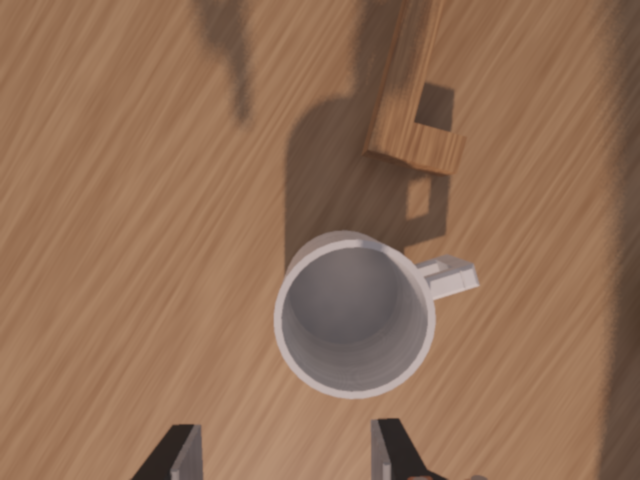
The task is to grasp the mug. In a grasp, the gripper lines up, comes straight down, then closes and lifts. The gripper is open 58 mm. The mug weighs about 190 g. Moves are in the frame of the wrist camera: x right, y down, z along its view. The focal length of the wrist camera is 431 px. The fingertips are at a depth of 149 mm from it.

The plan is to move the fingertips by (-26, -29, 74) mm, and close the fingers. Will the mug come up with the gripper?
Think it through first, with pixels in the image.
Open fingertips: (191, 327) and (303, 325)
Their height above the table: 57 mm
Way in: clear.
The fingers overlap it by 19 mm from their tips.
Width at the pads: 5 mm
Once gripped, the pads press on it about 10° from head-on.
Weight: about 190 g
Center of mass: (357, 297), 42 mm horizontally from the middle of where it's gripped
The pads can hold that.
Answer: Yes
